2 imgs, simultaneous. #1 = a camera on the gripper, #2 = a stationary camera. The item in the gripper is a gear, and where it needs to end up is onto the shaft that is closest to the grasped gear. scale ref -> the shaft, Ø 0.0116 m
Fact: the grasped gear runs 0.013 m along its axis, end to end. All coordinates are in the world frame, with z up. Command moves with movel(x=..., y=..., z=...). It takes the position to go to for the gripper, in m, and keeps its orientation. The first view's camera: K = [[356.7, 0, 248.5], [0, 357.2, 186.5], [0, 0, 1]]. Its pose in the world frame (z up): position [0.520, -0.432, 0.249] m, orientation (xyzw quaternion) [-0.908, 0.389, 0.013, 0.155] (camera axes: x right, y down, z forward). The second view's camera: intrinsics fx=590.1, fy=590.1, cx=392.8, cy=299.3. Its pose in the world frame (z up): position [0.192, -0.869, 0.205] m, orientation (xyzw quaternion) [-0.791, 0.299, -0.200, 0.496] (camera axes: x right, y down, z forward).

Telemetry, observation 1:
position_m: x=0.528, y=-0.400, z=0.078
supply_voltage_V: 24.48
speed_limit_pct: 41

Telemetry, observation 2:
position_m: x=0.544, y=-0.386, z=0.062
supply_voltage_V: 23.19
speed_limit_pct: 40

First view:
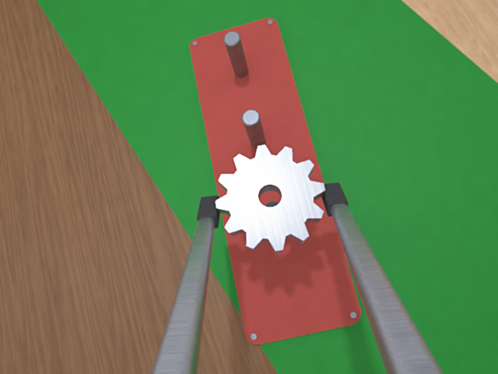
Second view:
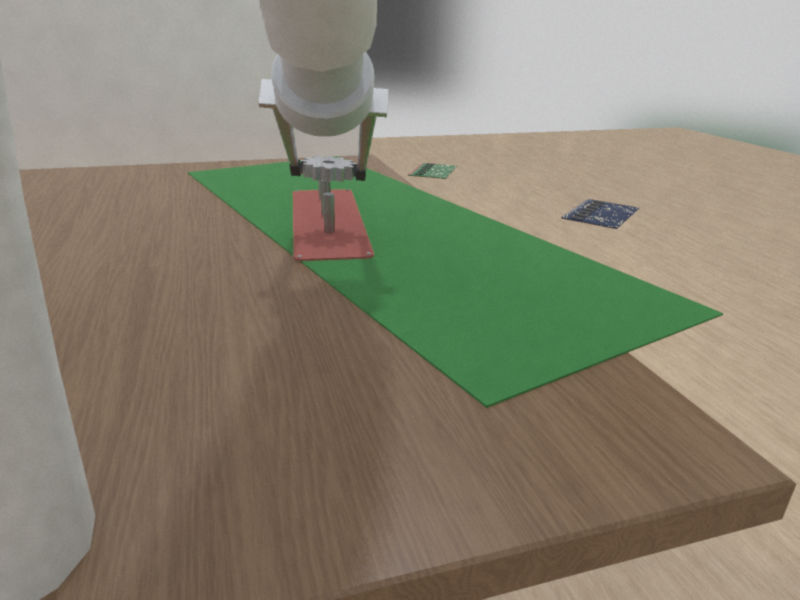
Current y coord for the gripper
-0.386 m
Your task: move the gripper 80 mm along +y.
movel(x=0.544, y=-0.306, z=0.062)
